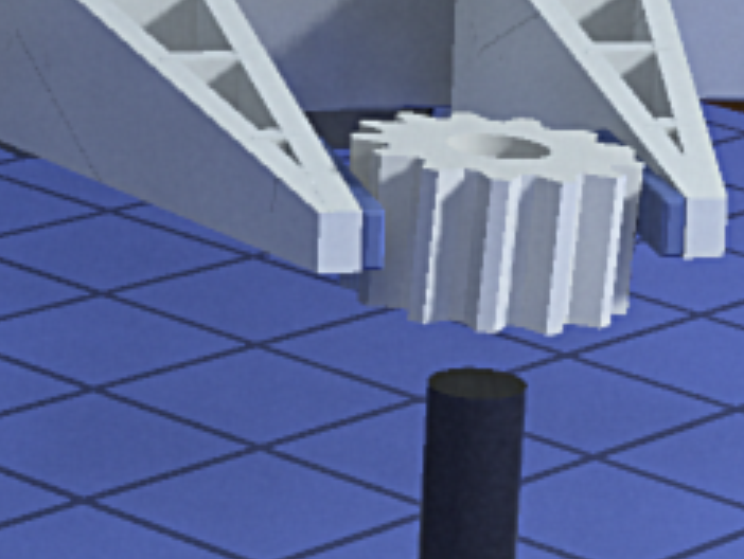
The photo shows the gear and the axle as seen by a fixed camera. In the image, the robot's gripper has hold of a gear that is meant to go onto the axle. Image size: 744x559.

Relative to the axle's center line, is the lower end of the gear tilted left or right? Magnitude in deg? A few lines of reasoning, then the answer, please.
Lower end at (483, 293)
10 mm back along its center line: (493, 193)
If it were straight, that would be at (489, 193)
The difference has a component of 4.5 px right
At about 10.53 px/mm, that's 4.5 / 10.53 = 0.4 mm
Its top leans asin(0.4 / 10) = 2° that way, so its lower end points left
Final answer: Left, 2°
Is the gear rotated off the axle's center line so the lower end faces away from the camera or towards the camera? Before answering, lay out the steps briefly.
If it were straight, the gear would be seen about 73° from end-on
It's seen about 75° from end-on
Its top leans 75 - 73 = 2° away from the camera, so its lower end points towards the camera
Final answer: Towards
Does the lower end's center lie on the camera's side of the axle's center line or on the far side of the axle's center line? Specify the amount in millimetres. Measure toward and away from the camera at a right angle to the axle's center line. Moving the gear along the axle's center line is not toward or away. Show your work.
Lower end at (483, 293), axle at (477, 383)
Gap along the axis ≈ 9.1 mm
Pushed straight on, it lands at (477, 383)
Its miss has a component of 0.3 px towards the camera
Scale that way ≈ 3.22 px/mm
Offset = 0.3 / 3.22 = 0.1 mm
Final answer: Camera's side, 0.1 mm
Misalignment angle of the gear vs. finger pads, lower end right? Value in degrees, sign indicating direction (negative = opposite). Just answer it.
-4
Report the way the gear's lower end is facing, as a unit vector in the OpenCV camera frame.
[-0.13, 0.96, 0.26]
